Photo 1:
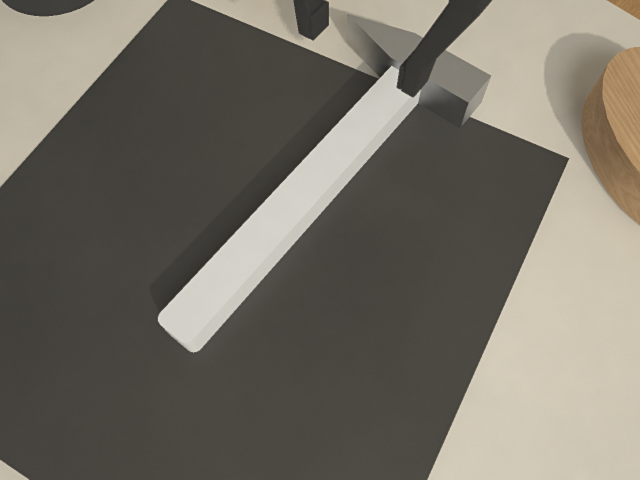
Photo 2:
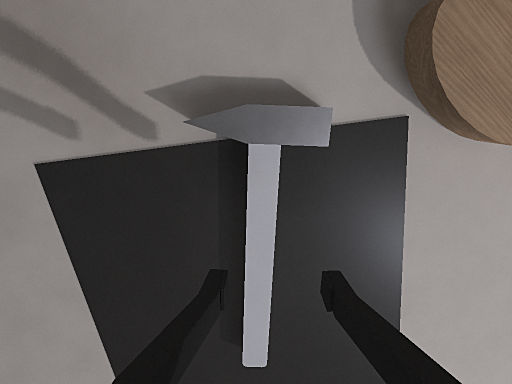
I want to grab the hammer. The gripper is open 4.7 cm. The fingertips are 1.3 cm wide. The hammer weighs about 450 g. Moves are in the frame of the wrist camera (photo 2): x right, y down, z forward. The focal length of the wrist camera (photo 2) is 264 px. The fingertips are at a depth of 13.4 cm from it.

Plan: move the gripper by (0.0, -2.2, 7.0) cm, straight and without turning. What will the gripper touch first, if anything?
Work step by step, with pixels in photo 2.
Path of the gripper's tip: (274, 280) to (268, 222)
Height above the table: 9.2 cm to 1.9 cm
Nothing is in the way.
Answer: Nothing

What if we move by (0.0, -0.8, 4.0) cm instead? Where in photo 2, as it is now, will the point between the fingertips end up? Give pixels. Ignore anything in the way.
(270, 247)

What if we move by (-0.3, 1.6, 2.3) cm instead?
(267, 293)

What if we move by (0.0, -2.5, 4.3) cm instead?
(270, 221)
